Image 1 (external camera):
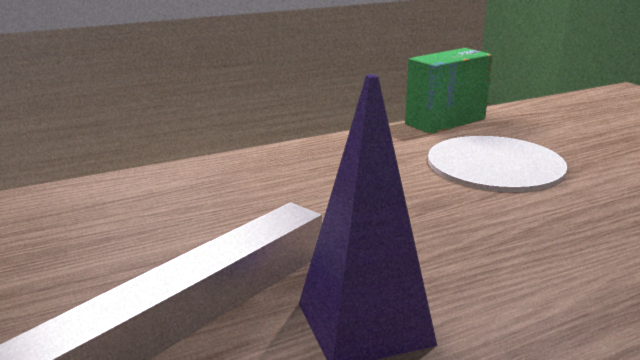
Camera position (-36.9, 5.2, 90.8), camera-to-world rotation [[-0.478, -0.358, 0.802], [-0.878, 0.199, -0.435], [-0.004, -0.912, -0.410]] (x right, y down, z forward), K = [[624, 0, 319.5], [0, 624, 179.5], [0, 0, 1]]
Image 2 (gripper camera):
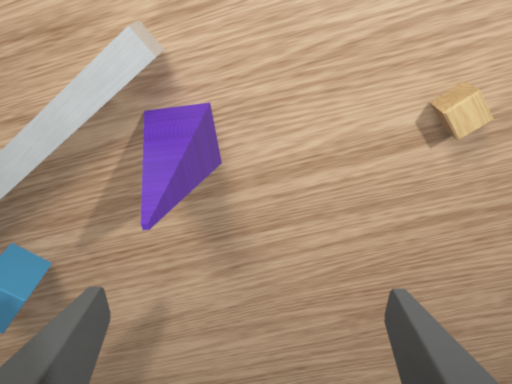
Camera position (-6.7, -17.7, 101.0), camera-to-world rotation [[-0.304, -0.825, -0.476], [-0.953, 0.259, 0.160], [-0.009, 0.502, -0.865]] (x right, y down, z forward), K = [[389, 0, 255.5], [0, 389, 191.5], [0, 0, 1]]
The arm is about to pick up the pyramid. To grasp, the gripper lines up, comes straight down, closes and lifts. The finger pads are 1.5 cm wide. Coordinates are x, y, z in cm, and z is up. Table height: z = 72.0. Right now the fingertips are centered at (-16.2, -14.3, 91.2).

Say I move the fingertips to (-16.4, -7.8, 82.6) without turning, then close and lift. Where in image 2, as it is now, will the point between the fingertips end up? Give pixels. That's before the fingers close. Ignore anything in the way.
(144, 216)

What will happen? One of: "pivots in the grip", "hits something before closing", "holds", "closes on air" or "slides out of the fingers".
holds
